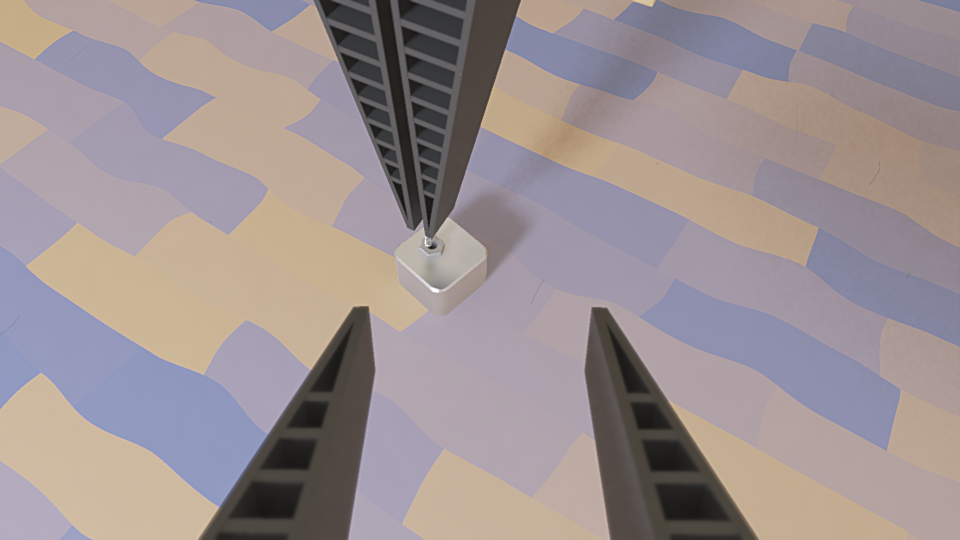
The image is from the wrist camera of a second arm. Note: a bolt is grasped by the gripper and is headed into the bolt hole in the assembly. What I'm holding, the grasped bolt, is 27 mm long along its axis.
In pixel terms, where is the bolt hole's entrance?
(432, 245)
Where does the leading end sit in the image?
(428, 243)
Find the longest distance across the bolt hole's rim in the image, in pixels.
11
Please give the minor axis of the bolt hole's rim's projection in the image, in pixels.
9
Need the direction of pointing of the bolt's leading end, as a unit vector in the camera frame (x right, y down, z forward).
[-0.11, 0.50, 0.86]
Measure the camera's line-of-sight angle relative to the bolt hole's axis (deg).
36
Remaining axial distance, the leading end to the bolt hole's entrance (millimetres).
3.0 mm
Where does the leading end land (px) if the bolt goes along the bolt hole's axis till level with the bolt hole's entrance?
(428, 247)
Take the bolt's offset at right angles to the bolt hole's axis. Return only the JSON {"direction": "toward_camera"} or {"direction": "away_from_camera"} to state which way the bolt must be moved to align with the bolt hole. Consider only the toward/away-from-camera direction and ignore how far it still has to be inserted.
{"direction": "away_from_camera"}
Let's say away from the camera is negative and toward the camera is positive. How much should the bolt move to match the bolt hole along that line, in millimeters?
-1.2 mm
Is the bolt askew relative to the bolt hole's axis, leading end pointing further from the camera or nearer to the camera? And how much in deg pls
Unclear from this view: probably between 7 deg nearer and 26 deg further. I'd look again from closer, or from another side.
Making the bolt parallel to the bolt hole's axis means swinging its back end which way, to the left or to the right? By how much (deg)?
Can't tell exactly from this view: somewhere between 23 deg left and 5 deg right. A closer look or another angle would help.
